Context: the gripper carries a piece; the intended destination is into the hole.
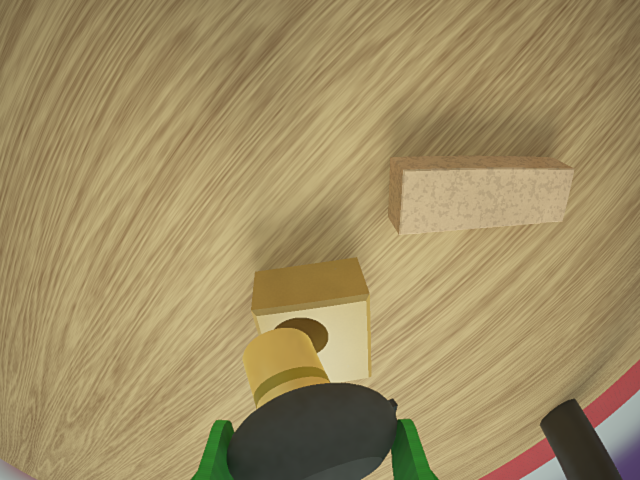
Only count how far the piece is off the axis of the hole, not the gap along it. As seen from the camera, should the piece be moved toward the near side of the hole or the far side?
far
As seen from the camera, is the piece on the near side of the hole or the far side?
near
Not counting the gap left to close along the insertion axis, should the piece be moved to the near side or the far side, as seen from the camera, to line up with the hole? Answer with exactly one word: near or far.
far
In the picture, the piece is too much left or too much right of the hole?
Too much left
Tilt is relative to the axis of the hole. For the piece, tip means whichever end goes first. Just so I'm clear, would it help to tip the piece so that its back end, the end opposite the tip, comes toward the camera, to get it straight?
Yes
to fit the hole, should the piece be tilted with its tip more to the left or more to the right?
right
